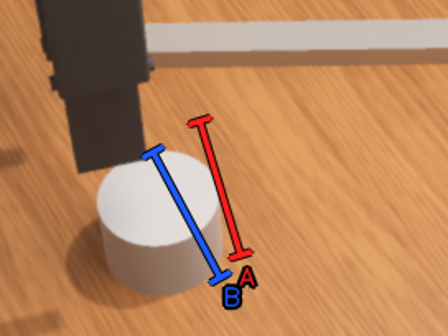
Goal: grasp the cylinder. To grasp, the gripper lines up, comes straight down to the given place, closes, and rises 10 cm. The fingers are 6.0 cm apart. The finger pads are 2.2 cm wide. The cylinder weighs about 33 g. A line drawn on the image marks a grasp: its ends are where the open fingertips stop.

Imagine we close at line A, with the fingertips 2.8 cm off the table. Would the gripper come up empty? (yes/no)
yes
